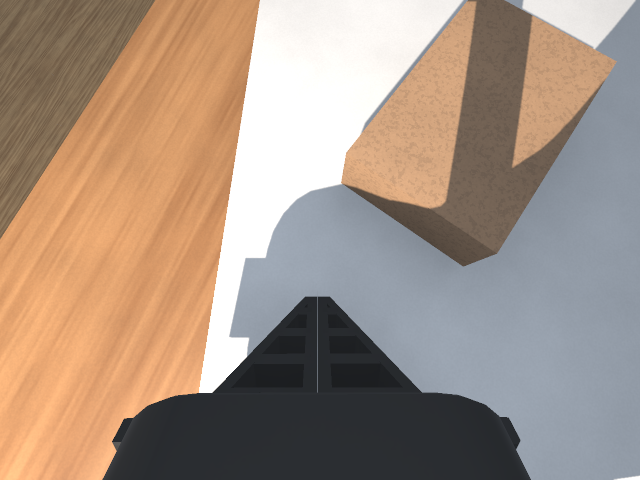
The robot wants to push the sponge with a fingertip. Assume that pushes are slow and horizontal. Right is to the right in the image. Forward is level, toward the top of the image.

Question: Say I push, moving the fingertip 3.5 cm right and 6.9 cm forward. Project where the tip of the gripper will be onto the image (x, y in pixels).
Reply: [402, 136]

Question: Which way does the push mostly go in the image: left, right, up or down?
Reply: up

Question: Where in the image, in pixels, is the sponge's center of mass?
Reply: [471, 125]

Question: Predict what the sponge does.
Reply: It slides, and turns clockwise by about 15° (seen from above).

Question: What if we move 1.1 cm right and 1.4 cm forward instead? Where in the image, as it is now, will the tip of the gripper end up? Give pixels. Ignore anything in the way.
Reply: [345, 270]
